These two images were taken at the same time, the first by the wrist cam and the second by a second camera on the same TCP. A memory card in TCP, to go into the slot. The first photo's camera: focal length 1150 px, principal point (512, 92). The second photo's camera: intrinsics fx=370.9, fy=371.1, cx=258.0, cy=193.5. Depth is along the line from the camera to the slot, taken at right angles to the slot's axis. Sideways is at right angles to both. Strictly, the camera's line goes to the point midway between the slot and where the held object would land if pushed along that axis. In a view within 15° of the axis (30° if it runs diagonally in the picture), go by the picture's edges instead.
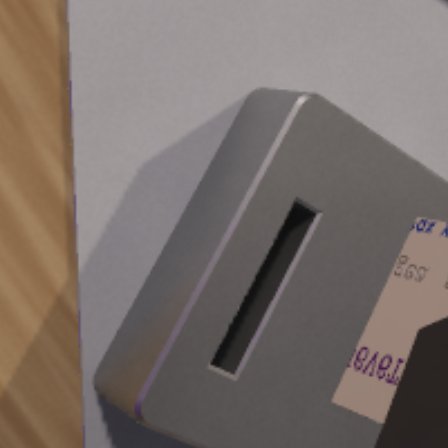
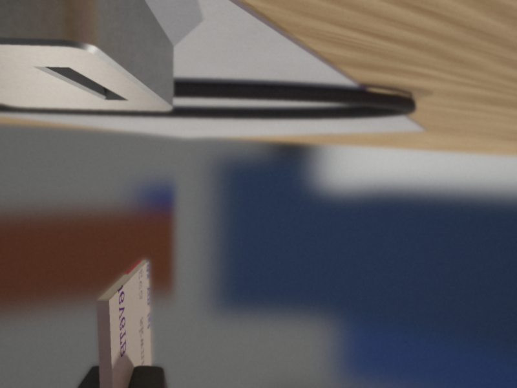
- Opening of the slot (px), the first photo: (266, 287)
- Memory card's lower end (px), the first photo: (380, 310)
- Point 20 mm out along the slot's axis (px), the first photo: (339, 315)
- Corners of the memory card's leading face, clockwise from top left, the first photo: (416, 216), (427, 224), (343, 407), (330, 401)
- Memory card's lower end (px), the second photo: (126, 276)
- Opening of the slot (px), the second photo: (90, 86)
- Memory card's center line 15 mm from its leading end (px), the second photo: (129, 348)
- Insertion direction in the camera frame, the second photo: [0.02, -1.00, -0.07]
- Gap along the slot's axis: 35.9 mm
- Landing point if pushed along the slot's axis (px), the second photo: (126, 89)
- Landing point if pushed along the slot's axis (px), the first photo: (240, 260)
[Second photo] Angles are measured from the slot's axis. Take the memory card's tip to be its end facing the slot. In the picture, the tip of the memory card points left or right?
left
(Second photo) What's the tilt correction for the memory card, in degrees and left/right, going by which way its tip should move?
1.8° right
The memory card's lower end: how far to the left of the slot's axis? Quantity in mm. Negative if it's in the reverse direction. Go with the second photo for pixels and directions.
-6.3
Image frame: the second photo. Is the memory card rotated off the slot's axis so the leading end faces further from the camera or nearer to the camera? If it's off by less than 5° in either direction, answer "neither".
neither
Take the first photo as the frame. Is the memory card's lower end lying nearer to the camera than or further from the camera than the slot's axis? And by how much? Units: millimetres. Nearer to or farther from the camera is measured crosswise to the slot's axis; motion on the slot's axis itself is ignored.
Nearer, 5.9 mm
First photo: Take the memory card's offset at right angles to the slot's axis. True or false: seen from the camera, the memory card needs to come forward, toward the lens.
False
